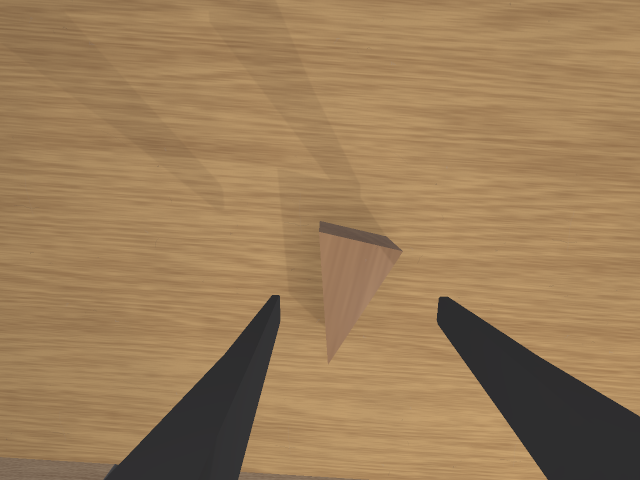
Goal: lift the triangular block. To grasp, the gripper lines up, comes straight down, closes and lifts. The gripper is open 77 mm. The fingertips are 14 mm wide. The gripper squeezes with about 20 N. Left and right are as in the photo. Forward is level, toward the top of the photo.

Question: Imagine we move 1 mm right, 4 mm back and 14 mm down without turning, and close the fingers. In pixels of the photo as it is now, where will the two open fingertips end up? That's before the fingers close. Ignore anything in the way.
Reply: [286, 302] and [428, 304]

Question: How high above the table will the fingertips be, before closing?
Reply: 47 mm

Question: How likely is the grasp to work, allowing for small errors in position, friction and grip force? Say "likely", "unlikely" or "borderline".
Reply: unlikely
